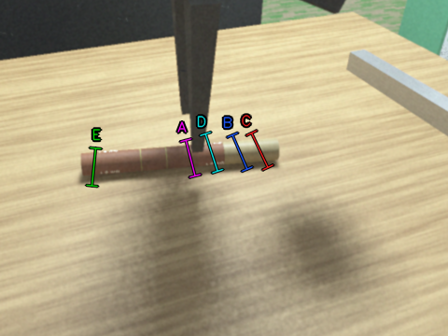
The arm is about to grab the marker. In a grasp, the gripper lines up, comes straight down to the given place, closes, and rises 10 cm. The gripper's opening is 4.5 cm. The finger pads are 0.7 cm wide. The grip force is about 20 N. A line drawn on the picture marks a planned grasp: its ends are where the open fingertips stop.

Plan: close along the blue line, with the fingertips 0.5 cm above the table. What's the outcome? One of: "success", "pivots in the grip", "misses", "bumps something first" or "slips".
success
